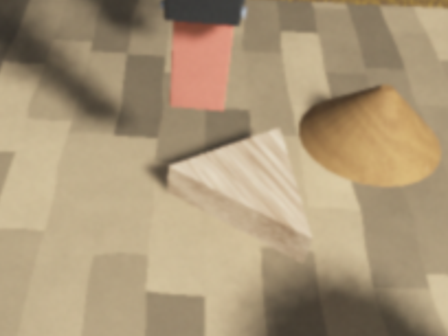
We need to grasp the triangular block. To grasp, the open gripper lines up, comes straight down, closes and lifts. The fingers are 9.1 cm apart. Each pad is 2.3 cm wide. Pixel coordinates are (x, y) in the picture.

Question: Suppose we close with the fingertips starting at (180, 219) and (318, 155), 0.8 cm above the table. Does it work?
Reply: Yes.
